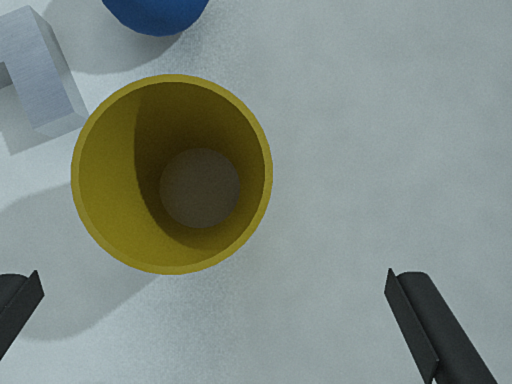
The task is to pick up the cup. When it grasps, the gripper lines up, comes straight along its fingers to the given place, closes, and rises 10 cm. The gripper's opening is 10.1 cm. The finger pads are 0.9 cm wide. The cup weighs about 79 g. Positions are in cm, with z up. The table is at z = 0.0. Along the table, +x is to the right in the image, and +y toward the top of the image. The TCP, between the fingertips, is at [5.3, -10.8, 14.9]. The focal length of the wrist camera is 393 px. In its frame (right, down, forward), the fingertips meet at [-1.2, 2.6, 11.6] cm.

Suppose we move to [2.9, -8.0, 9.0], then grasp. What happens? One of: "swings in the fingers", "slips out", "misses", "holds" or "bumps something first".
holds

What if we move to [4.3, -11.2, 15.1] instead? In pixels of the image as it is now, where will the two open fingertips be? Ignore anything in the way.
[3, 299] and [355, 296]

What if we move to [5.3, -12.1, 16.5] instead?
[6, 346] and [408, 342]

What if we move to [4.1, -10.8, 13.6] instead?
[27, 275] and [336, 273]

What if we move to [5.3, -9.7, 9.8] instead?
[105, 236] and [343, 235]

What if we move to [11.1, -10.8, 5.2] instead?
[244, 251] and [429, 250]

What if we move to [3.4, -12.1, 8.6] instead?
[71, 288] and [296, 286]
